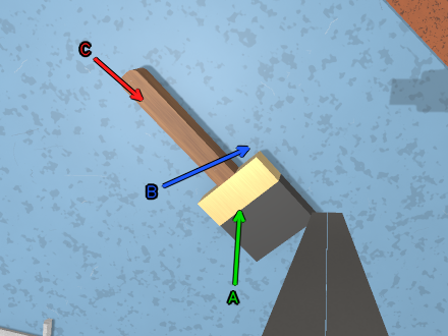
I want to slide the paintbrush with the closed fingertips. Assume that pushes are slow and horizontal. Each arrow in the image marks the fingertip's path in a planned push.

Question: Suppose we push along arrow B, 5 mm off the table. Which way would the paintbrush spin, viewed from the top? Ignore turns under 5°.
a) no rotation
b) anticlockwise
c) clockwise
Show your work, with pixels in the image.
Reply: The push goes from (164, 185) to (247, 148).
In the image, it goes mostly right.
The center of mass is at (232, 181).
The push's line passes above the center of mass.
Pushing right, above the center of mass, turns it clockwise.
Answer: c
